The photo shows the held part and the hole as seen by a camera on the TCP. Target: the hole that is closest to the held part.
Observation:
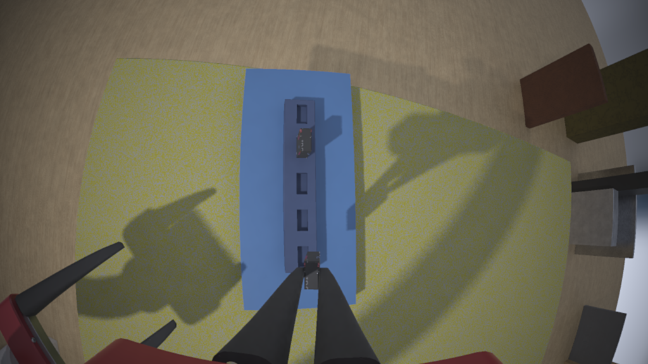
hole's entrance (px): (303, 256)
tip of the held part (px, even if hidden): (313, 263)
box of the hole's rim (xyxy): [297, 245, 308, 267]
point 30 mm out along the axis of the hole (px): (307, 262)
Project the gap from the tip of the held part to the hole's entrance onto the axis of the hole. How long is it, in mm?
Hard to tell from nearly end-on: roughly 36 to 65 mm. A look from the side would settle it.
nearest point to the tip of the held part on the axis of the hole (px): (309, 265)
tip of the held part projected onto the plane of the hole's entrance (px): (307, 254)
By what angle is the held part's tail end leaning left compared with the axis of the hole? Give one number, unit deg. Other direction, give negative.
+11
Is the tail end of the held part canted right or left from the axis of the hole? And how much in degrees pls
left, 11°
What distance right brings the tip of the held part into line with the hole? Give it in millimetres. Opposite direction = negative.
-3.9
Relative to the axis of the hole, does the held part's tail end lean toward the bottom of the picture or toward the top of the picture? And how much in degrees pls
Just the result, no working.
down, 1°
